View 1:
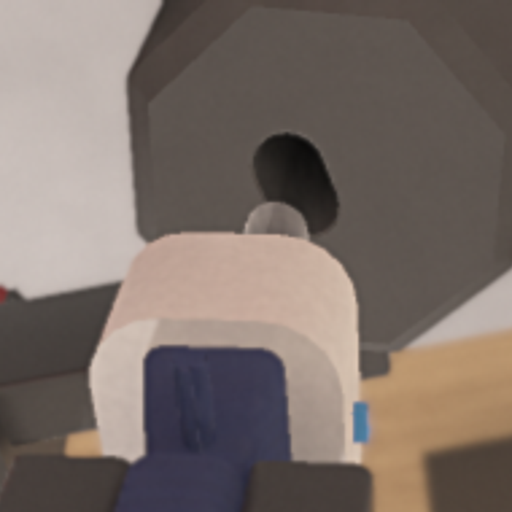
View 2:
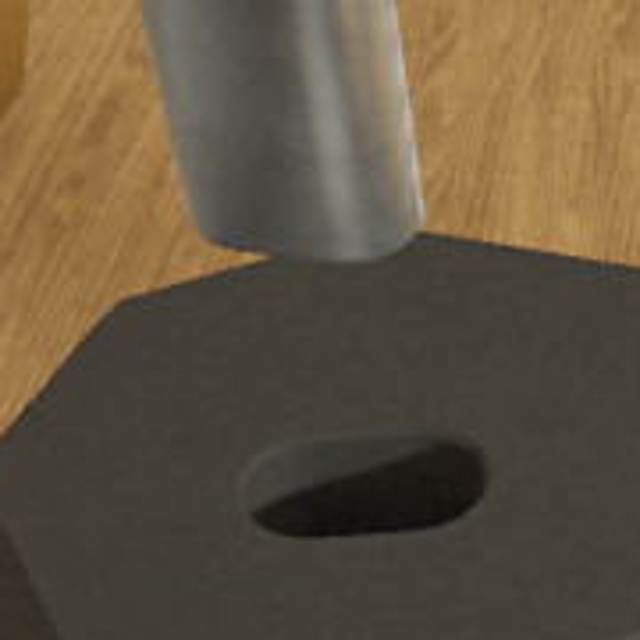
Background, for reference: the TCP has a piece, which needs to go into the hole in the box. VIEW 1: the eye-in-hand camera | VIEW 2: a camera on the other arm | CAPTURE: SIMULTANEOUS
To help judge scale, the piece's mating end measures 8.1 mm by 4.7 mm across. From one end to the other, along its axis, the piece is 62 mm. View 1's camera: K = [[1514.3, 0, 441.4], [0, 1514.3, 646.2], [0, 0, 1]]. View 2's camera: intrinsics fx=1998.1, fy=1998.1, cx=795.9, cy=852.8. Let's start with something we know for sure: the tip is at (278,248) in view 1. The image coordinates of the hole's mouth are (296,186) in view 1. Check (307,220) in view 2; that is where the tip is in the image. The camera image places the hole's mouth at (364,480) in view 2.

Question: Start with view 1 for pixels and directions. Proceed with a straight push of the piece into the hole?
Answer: Not yet. Turn the piece 18.7° anticlockwise, as seen from its tail end. Then push it straight in.

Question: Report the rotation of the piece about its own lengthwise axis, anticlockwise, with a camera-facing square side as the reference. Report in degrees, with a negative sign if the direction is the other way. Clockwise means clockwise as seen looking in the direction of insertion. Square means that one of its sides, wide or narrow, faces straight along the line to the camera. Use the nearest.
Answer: 15.9

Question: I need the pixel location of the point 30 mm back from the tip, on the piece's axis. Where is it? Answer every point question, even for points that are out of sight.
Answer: (223,479)

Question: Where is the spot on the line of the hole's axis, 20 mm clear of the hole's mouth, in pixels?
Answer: (266,311)

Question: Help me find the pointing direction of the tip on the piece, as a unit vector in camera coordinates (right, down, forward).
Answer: [0.04, -0.68, 0.73]

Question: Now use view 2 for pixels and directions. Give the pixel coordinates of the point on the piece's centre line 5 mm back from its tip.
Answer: (281,81)

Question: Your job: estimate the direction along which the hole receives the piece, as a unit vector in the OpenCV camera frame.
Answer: [-0.02, 0.65, 0.76]

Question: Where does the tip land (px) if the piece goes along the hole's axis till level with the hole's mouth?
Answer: (355,481)

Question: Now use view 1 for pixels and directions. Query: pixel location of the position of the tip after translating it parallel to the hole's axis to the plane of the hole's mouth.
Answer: (294,182)
